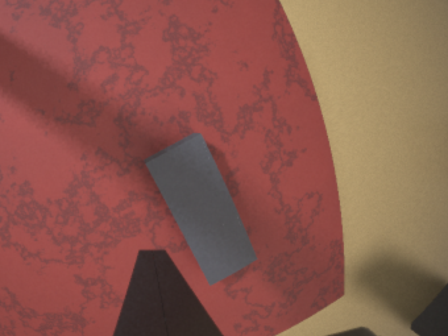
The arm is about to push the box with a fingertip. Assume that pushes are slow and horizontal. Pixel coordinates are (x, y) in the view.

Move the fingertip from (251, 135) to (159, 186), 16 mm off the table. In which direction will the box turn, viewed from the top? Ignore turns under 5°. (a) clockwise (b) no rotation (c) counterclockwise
c
